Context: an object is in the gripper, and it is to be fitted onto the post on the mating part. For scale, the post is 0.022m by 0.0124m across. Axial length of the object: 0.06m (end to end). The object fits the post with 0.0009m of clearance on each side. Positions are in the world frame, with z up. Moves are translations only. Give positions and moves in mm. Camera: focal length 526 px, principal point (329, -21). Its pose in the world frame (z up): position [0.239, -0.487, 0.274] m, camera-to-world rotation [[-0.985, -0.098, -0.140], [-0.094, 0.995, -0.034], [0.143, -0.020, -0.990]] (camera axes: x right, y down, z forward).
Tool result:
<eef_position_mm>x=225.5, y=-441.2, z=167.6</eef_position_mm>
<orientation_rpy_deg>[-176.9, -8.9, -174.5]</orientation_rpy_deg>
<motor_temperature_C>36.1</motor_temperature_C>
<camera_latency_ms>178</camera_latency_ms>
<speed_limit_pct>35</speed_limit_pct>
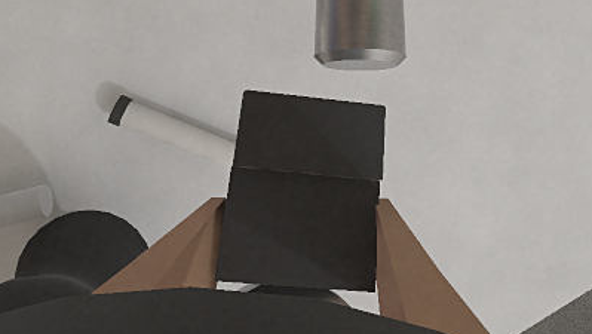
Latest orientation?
[-176.9, -8.9, -174.5]
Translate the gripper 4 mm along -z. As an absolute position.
x=225.5, y=-441.2, z=163.6
